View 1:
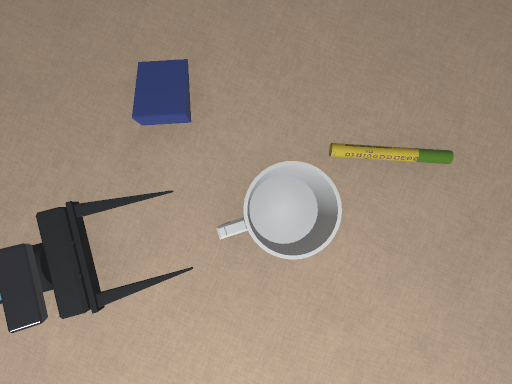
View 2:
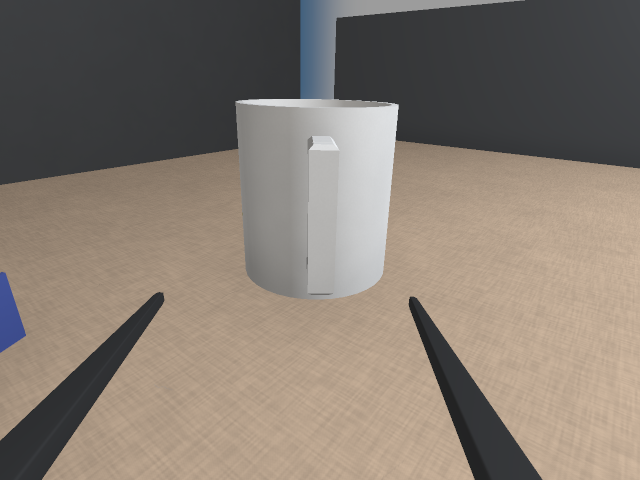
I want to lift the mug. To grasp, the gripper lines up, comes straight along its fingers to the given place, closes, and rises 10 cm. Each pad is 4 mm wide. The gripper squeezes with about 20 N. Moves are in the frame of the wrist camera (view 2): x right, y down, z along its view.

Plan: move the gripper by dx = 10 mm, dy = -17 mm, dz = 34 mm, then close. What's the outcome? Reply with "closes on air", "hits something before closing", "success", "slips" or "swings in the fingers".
closes on air

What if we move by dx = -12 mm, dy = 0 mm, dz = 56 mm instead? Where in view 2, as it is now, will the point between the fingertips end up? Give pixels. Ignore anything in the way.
(271, 280)

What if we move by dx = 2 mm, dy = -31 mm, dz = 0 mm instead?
(292, 207)
